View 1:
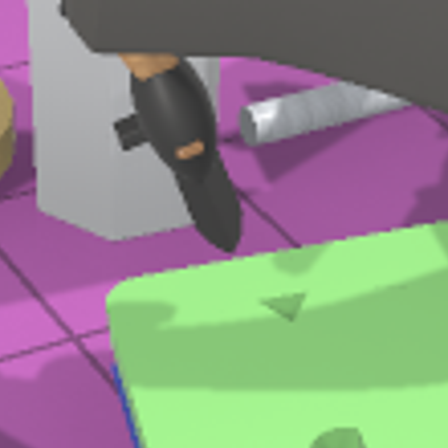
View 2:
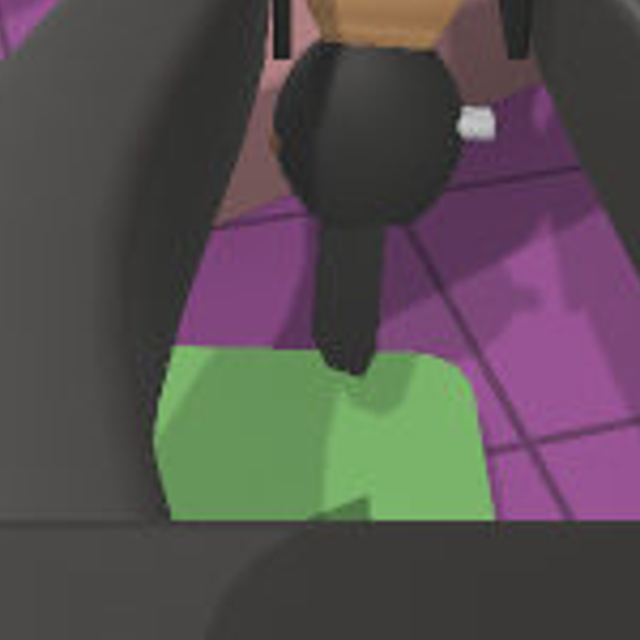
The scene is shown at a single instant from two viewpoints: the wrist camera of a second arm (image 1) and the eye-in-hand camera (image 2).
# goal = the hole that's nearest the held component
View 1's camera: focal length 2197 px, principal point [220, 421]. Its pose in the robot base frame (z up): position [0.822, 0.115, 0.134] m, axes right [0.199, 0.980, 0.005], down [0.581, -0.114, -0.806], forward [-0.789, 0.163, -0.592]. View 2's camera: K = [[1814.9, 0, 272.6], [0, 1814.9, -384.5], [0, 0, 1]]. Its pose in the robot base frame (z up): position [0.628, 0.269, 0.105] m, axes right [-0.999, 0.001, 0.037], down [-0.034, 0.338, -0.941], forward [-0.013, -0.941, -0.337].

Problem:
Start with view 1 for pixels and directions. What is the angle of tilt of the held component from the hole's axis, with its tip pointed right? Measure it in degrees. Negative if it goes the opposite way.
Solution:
14
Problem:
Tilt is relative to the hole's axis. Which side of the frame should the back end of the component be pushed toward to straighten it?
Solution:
Right
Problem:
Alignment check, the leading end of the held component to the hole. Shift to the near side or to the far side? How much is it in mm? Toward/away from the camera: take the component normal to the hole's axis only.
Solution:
0.8 mm to the far side
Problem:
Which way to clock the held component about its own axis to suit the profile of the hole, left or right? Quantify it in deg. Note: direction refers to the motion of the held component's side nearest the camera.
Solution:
0 deg
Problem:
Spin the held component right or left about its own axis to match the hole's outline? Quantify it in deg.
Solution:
0 deg
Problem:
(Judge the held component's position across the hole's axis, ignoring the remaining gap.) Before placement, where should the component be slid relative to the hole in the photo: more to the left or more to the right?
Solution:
It should be slid more to the right.
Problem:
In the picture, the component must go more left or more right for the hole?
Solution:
More right
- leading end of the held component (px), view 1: [230, 247]
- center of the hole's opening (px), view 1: [285, 304]
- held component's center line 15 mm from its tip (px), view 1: [185, 136]
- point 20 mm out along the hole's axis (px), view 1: [274, 152]
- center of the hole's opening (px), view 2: [346, 523]
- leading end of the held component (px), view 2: [350, 369]
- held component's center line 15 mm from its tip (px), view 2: [365, 172]
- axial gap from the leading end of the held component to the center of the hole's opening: 8.9 mm
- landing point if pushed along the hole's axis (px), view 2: [344, 468]
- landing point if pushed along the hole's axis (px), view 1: [236, 313]
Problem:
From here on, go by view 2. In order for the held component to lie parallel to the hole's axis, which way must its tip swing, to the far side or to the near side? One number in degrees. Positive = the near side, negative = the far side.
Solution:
-14
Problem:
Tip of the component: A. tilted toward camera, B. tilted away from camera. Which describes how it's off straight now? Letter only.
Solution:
A
